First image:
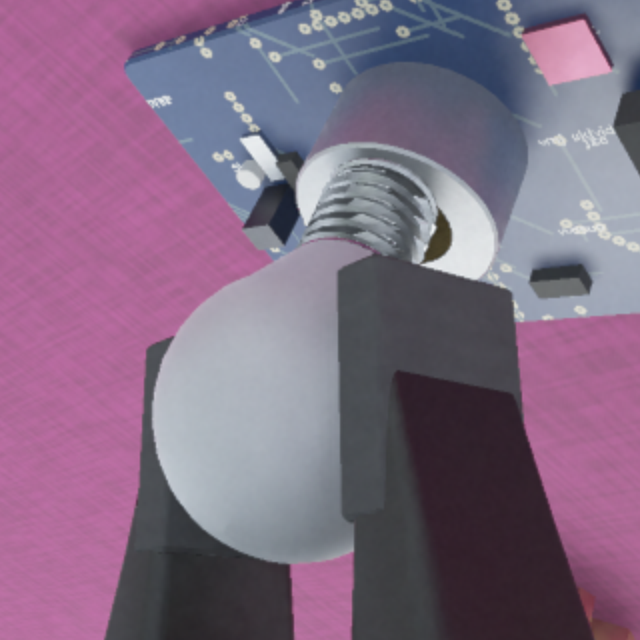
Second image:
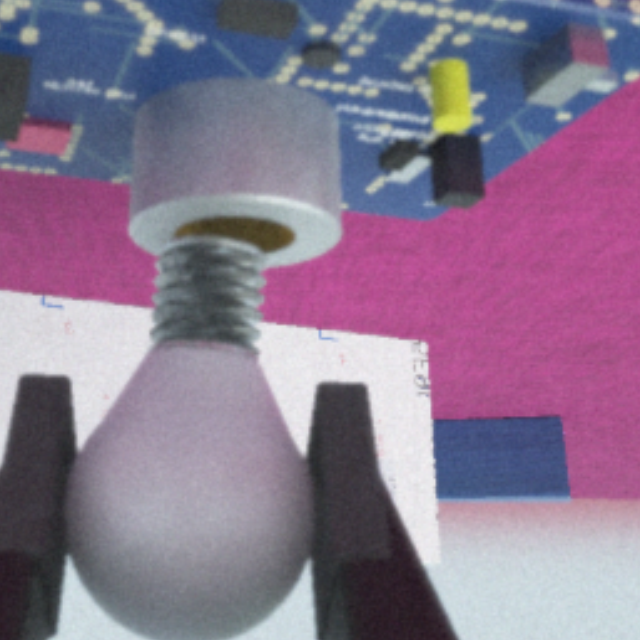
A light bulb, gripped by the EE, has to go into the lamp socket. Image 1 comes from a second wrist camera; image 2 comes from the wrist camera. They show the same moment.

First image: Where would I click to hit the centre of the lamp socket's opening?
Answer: [393, 222]

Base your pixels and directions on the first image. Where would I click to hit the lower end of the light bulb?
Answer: [383, 197]

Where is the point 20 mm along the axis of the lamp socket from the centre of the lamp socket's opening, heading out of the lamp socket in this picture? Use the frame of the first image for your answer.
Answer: [335, 354]

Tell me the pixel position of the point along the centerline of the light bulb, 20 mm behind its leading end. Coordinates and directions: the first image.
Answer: [330, 326]

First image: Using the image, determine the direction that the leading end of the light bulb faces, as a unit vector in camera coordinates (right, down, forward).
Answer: [0.34, -0.64, 0.69]

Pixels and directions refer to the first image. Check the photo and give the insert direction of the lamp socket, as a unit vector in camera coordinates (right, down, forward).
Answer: [0.37, -0.67, 0.64]

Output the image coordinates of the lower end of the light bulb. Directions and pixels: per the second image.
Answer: [212, 251]

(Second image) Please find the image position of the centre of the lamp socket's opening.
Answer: [234, 237]

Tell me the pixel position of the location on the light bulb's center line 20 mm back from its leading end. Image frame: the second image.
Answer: [198, 412]

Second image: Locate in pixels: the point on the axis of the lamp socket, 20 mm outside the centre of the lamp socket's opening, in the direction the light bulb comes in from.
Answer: [233, 402]

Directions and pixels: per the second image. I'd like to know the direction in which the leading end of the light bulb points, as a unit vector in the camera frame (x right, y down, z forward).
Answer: [0.08, -0.92, 0.38]

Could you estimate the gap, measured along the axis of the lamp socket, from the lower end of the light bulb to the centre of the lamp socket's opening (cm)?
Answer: 0.1

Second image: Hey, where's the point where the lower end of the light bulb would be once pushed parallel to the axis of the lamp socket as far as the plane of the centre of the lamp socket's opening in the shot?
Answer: [212, 247]

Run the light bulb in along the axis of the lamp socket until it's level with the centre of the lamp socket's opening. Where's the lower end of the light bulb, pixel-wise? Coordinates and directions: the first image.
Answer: [384, 194]

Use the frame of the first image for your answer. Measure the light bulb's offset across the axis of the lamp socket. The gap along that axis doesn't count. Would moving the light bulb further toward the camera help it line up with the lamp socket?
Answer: No

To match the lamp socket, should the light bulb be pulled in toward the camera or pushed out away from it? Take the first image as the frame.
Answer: Pushed out

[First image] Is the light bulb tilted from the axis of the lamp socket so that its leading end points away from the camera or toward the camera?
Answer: Away

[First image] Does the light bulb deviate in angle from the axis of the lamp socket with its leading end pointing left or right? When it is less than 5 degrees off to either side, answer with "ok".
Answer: ok

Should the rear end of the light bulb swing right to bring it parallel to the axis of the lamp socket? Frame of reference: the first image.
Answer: No

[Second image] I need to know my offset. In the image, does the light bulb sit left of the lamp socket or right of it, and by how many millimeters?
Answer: Left of it, 3 mm
